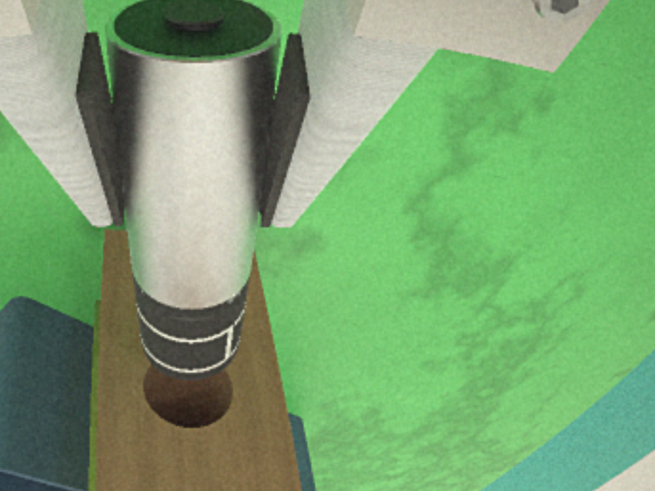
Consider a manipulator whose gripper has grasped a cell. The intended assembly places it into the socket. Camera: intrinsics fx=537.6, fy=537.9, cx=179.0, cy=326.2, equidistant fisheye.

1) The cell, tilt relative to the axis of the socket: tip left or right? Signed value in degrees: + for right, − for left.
7
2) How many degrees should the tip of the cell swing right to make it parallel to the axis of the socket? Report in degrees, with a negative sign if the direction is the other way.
-7
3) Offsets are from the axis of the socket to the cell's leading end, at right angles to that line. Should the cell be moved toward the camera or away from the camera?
away from the camera
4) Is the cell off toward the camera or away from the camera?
toward the camera
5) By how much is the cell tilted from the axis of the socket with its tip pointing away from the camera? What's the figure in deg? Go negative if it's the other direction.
7
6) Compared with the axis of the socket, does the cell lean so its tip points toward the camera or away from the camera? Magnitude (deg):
7° away
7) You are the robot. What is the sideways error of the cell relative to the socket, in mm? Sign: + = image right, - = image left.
-2.5 mm
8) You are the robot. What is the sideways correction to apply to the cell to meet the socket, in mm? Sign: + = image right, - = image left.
+2.5 mm
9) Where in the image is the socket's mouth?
(188, 387)
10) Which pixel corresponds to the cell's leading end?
(190, 337)
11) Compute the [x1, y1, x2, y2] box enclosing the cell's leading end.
[141, 298, 239, 381]
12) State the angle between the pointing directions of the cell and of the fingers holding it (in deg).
19
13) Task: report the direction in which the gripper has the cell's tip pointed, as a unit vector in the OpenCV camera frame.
[0.01, 0.55, 0.83]
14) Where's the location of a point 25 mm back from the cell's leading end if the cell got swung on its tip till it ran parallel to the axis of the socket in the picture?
(210, 254)
